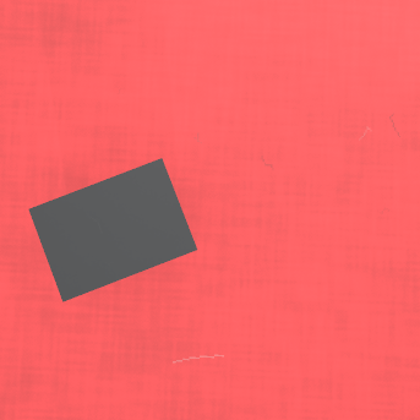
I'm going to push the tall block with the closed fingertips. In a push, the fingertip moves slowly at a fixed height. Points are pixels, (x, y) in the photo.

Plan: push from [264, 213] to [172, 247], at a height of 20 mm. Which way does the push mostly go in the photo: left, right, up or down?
left

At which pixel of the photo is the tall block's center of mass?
[121, 229]

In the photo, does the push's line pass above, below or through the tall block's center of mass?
Below it

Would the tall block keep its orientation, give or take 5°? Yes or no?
No
